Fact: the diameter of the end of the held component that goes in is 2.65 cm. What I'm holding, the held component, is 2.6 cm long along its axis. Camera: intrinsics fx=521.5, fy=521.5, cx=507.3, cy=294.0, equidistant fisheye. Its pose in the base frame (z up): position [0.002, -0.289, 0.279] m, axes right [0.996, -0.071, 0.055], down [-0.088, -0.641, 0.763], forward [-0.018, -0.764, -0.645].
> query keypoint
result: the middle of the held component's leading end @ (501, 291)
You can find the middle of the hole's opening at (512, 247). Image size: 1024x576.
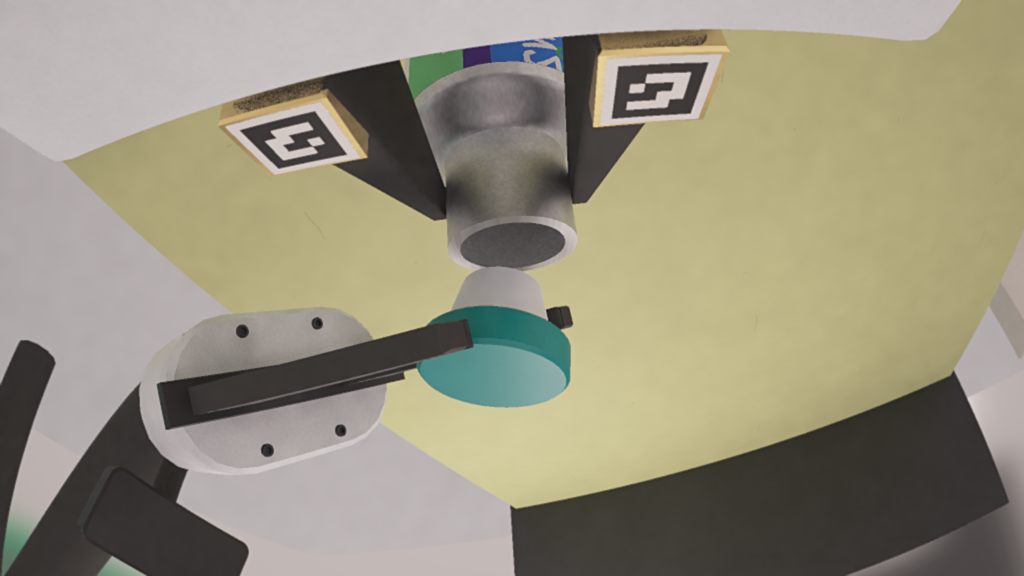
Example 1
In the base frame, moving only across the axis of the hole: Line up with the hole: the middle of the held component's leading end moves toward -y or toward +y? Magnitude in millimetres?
+y, 8.2 mm

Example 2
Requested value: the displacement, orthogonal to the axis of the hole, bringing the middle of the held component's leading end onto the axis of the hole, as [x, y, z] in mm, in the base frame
[4.0, 8.2, 2.9]

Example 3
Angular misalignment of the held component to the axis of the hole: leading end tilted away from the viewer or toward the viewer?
away

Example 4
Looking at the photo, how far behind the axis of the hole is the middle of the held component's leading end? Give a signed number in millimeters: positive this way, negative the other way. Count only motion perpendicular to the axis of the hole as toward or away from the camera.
8.8

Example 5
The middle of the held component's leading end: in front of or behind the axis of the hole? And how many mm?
behind, 8.8 mm

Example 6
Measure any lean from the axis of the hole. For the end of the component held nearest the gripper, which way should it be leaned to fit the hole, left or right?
right

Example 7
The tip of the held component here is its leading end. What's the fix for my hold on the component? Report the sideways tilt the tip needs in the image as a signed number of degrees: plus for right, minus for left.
-9°

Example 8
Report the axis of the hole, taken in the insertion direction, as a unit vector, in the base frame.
[-0.01, 0.34, -0.94]

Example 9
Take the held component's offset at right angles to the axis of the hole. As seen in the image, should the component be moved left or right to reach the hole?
Right

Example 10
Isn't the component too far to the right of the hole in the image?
No

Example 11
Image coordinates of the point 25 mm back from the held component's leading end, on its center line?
(493, 376)

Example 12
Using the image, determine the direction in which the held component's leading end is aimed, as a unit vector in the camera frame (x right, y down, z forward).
[0.08, -0.82, 0.56]

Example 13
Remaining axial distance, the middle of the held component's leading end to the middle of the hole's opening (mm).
8.2 mm

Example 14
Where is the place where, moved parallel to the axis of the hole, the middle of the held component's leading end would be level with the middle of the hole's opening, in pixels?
(499, 262)

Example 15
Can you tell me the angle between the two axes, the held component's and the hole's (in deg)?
17°
